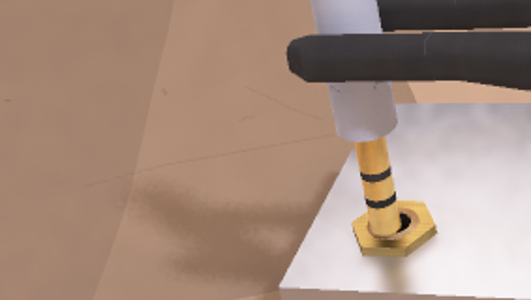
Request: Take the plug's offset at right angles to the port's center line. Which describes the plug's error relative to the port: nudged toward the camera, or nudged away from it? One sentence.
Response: It's nudged toward the camera.
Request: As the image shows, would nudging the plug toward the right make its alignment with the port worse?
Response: No
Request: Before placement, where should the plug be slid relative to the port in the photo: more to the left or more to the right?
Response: It should be slid more to the right.
